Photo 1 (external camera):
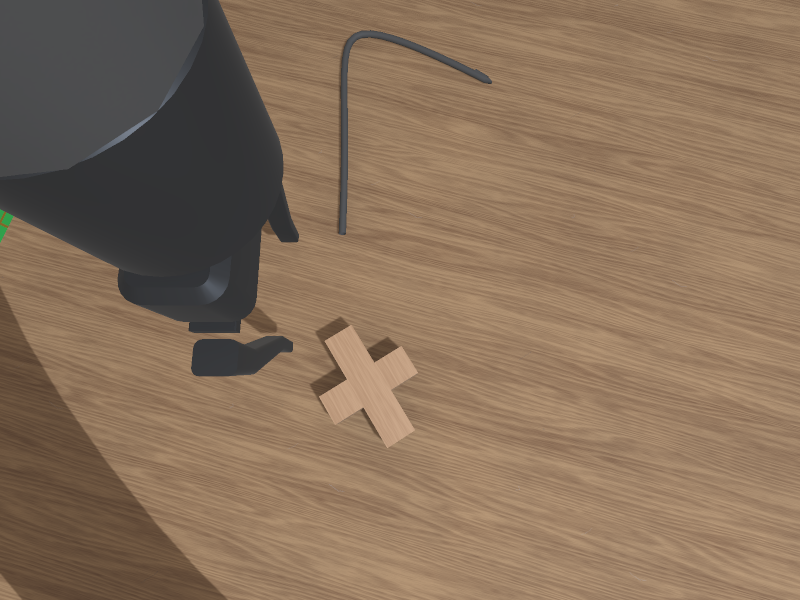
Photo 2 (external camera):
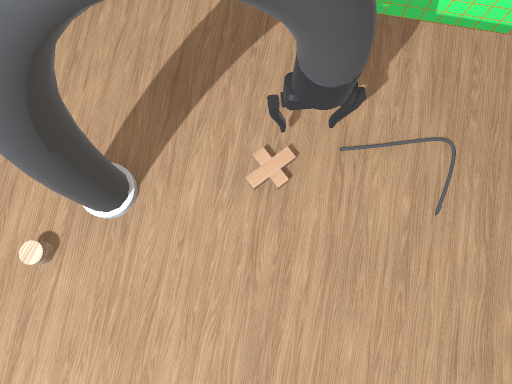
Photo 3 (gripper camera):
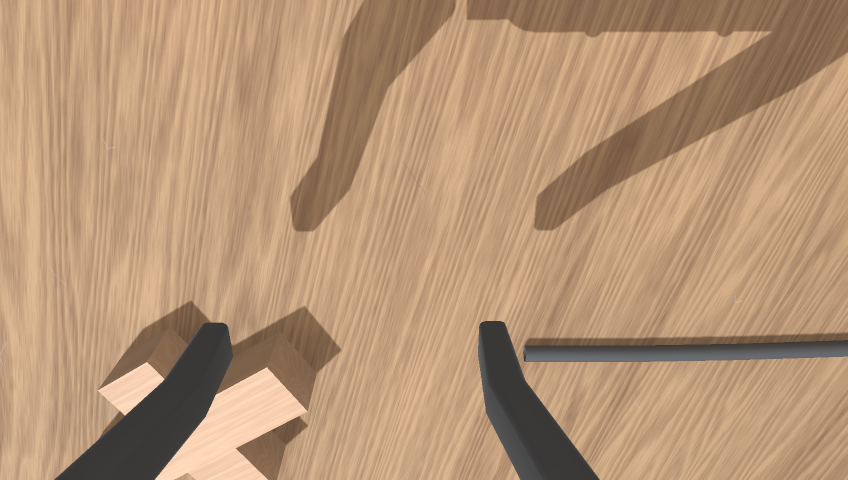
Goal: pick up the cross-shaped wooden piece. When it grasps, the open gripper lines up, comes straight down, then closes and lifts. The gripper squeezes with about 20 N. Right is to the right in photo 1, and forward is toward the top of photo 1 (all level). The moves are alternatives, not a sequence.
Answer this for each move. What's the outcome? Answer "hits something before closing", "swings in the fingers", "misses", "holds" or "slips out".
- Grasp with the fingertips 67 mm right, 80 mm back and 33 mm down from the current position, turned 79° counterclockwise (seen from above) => hits something before closing
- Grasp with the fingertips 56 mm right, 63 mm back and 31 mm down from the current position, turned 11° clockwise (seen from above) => holds
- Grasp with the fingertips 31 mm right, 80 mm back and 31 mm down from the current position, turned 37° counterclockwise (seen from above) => holds
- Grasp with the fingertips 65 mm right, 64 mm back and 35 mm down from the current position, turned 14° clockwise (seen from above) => holds
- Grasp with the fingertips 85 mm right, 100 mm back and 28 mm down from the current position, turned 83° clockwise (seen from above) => slips out
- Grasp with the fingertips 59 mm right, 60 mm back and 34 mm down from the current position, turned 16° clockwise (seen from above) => holds
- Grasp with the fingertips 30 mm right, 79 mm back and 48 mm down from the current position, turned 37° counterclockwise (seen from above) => hits something before closing
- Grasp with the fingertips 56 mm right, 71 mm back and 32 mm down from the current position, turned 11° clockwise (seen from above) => holds
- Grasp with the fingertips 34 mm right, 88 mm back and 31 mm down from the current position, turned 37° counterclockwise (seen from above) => holds
